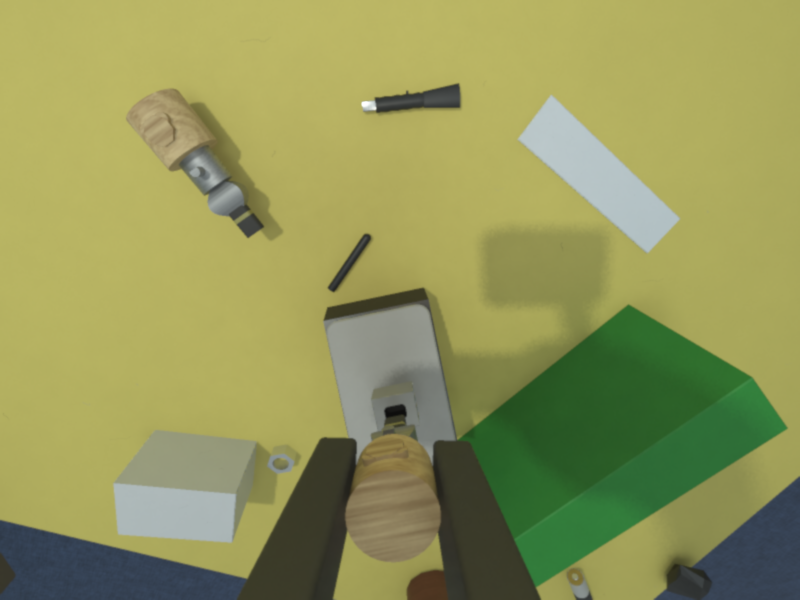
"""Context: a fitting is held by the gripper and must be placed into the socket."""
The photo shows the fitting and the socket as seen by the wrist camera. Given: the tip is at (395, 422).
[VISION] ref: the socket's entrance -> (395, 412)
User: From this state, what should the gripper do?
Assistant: It's lined up and straight, so push it straight in.
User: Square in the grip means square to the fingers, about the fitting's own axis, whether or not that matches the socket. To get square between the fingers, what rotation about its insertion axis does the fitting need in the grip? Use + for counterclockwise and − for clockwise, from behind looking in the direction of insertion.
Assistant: -13.2°
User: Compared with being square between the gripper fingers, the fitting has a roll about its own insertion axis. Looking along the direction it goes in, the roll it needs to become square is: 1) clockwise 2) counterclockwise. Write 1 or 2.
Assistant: 1
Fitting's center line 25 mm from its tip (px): (394, 448)
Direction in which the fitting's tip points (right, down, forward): [0.00, -0.04, 1.00]
